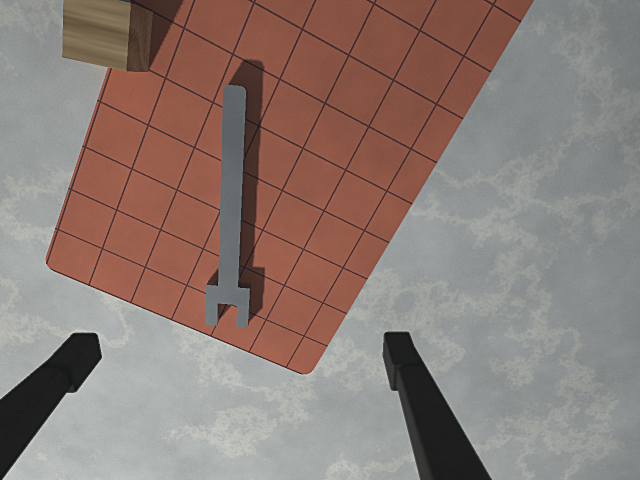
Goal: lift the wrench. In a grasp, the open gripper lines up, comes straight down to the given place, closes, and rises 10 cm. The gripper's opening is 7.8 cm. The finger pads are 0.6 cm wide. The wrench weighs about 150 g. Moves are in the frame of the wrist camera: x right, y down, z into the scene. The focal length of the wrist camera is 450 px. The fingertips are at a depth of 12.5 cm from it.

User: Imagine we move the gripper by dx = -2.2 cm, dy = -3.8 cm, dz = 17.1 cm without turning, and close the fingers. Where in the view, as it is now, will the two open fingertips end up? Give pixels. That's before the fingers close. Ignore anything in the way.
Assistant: (194, 226) and (313, 226)

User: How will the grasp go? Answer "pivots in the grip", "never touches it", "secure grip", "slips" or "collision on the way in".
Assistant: secure grip

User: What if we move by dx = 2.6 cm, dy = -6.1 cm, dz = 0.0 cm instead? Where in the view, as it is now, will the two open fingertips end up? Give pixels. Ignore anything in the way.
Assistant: (195, 125) and (476, 126)

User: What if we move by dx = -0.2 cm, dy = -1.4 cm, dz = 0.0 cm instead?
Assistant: (93, 294) and (375, 293)

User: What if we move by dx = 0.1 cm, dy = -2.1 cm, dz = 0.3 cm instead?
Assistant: (111, 267) and (386, 266)

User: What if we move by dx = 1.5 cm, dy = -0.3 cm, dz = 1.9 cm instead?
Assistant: (175, 321) and (420, 321)

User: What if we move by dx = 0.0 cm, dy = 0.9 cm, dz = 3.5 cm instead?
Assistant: (148, 347) and (368, 346)

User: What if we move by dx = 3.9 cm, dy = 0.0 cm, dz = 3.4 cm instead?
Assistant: (257, 323) and (479, 322)
